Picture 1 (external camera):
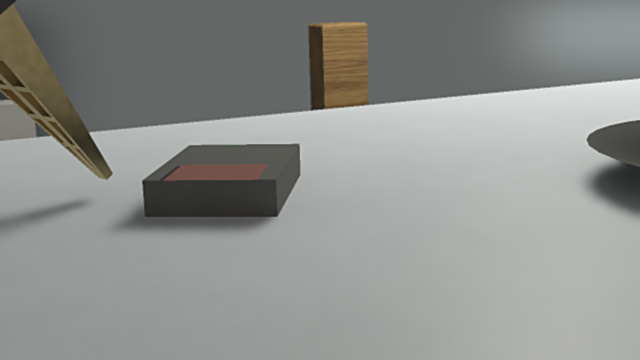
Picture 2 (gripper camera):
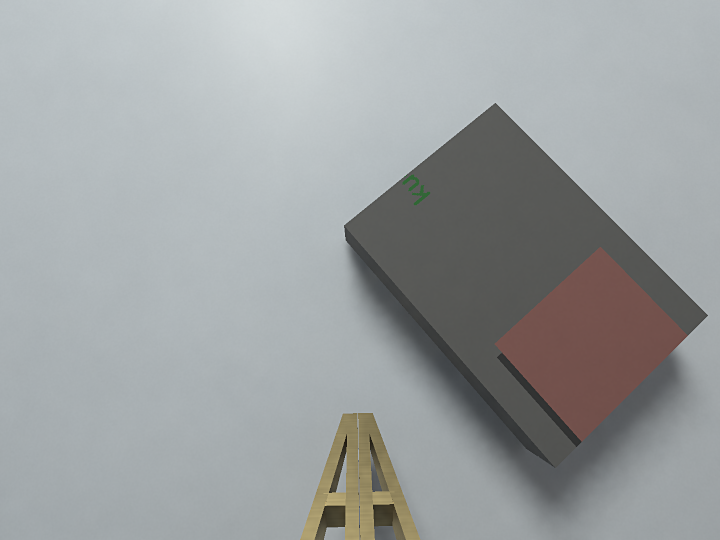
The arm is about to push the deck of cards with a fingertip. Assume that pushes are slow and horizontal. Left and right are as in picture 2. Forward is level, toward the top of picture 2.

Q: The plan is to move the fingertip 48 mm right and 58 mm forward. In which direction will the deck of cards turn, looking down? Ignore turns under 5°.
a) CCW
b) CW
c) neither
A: b

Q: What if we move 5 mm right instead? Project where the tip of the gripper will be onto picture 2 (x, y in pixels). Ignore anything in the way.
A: [372, 419]
